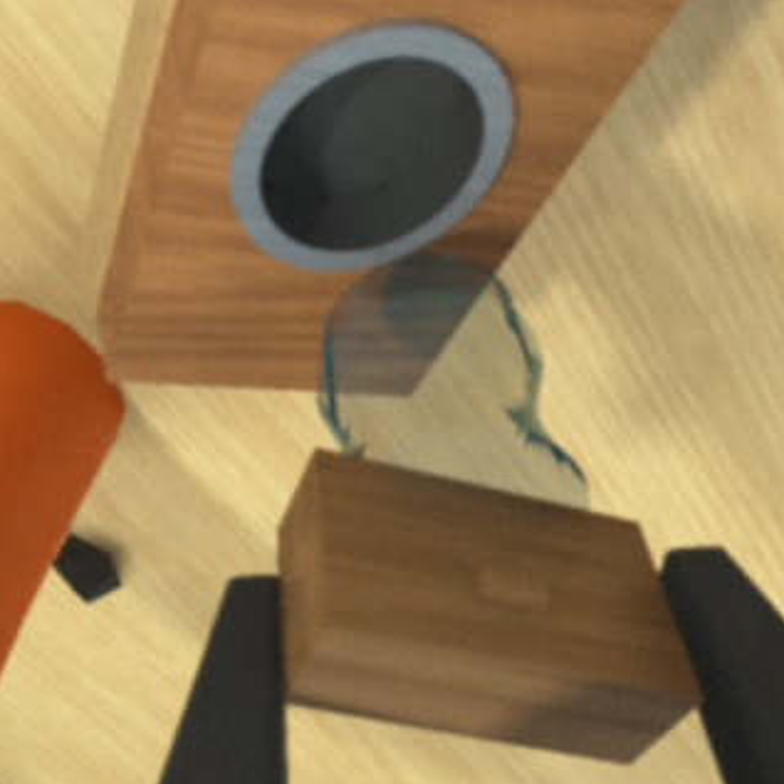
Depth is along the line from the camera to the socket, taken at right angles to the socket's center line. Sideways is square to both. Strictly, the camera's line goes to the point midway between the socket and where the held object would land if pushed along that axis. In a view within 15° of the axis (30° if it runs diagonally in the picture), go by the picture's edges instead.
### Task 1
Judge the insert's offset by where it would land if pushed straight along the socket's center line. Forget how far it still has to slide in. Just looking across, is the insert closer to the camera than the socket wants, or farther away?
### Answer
farther away
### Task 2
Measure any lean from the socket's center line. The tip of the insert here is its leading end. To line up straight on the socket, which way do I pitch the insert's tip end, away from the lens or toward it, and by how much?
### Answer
Toward the lens, 17°
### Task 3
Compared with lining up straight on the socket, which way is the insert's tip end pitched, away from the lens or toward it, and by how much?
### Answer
Away from the lens, 17°
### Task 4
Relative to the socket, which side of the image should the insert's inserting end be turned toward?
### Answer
Left
